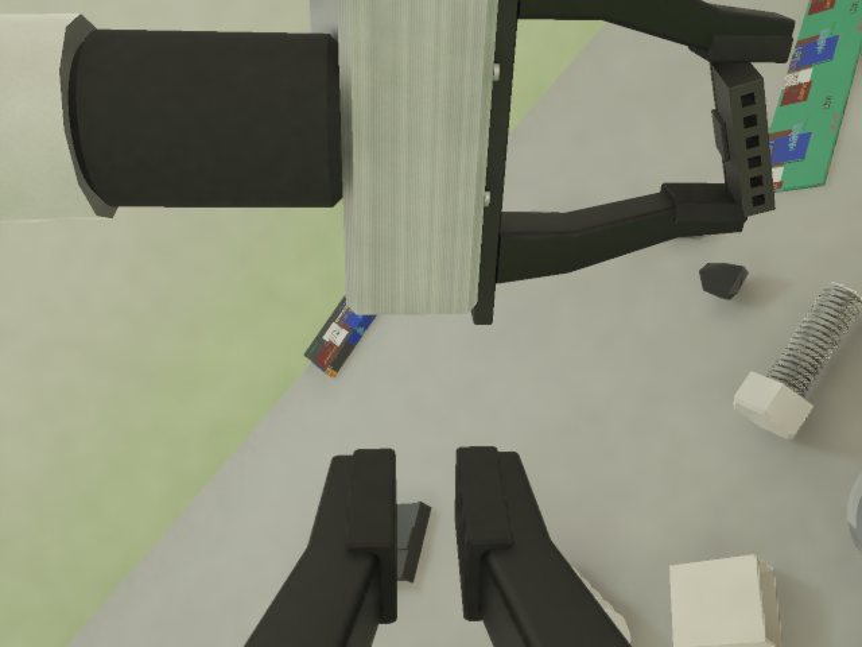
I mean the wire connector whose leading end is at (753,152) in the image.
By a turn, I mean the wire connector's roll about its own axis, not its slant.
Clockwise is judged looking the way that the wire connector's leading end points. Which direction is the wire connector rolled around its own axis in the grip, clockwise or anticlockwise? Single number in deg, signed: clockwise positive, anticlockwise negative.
+20
